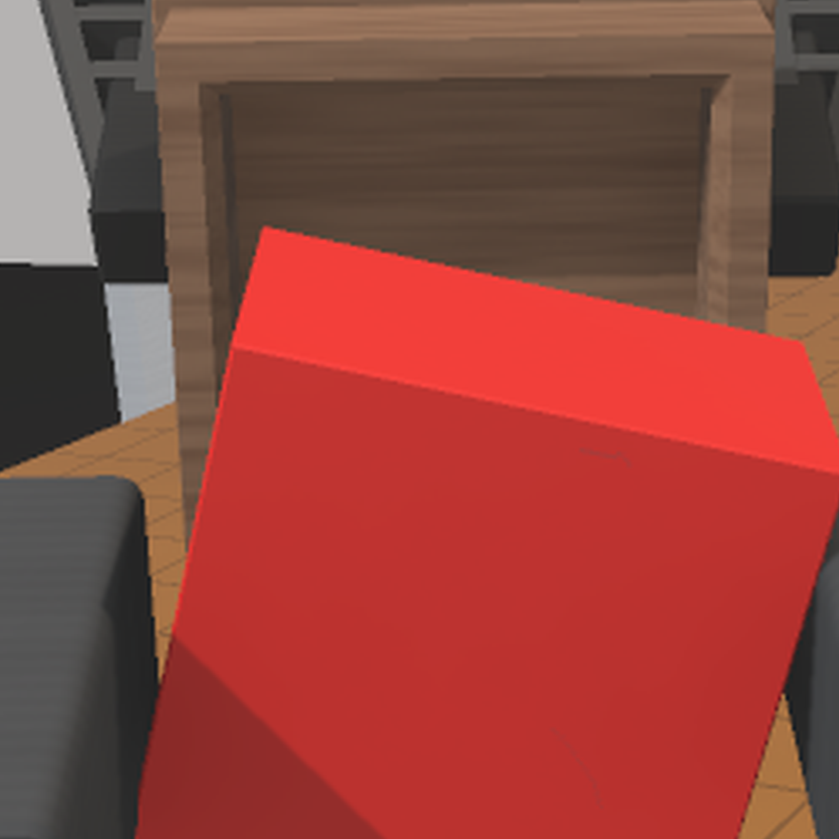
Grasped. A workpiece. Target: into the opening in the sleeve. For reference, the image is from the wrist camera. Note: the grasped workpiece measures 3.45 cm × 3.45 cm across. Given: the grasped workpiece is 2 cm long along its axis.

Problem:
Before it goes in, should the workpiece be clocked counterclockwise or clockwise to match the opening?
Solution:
counterclockwise
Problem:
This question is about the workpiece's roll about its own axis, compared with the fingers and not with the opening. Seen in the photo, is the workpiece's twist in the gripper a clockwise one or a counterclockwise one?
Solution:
It's a clockwise twist.
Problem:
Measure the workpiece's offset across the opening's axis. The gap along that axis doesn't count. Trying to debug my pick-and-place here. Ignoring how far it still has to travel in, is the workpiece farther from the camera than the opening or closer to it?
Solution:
Farther
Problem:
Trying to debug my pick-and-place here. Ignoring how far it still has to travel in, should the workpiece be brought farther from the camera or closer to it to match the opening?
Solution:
Closer
